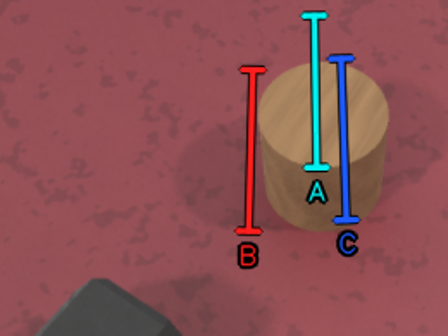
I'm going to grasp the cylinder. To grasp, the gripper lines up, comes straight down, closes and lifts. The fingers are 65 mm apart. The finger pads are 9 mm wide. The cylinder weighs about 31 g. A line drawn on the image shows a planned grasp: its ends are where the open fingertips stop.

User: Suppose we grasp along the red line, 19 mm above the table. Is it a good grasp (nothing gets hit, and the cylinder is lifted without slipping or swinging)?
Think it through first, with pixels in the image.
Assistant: Open fingertips: (252, 69) and (248, 231)
Way in: clear.
The fingers overlap it by 21 mm from their tips.
They meet a corner or a slope.
That's too steep for friction to hold.
Answer: No
